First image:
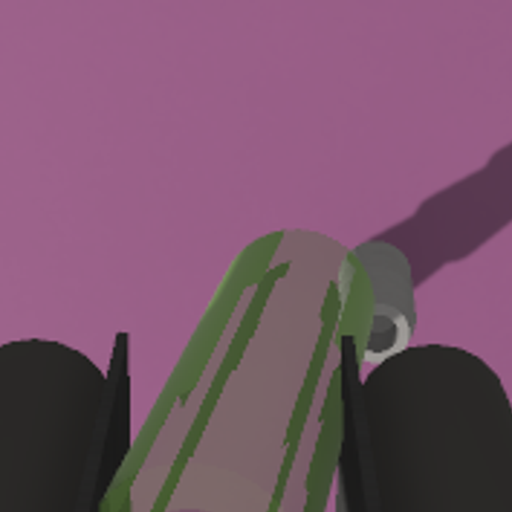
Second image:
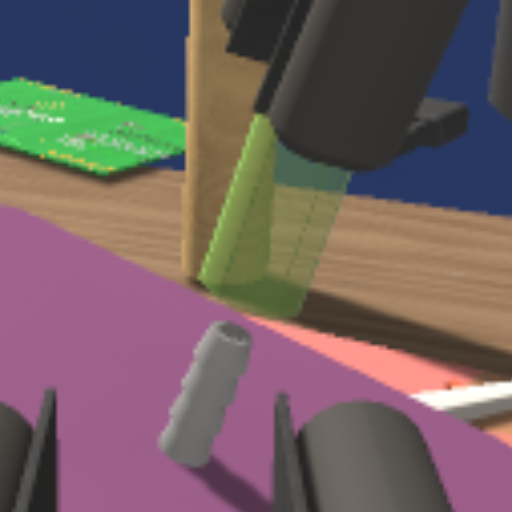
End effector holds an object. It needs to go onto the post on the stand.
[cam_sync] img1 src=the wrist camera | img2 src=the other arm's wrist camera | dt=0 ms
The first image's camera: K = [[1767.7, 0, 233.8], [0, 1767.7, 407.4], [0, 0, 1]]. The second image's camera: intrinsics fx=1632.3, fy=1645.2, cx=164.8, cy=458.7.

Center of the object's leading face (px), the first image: (297, 303)
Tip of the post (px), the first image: (378, 333)
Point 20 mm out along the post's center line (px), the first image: (382, 424)
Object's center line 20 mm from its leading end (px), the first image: (263, 390)
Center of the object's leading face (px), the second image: (249, 295)
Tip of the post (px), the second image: (232, 332)
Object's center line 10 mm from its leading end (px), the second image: (278, 215)
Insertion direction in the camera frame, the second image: [-0.33, 0.80, 0.50]
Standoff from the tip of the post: 2 mm
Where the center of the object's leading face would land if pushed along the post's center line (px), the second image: (243, 308)
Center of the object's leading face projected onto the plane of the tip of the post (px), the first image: (298, 296)
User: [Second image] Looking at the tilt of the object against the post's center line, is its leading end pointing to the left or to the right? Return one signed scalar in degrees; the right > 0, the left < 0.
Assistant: 2
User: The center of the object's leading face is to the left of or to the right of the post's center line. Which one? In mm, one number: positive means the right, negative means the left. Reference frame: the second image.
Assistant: 0
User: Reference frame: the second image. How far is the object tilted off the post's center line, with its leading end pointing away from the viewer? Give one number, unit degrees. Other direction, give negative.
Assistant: -5
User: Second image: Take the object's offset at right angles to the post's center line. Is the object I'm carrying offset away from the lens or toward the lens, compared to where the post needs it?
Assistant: It's offset away from the lens.
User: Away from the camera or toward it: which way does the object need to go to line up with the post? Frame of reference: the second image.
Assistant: toward
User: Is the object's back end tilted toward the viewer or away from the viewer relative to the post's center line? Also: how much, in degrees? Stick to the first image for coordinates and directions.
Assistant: 0°
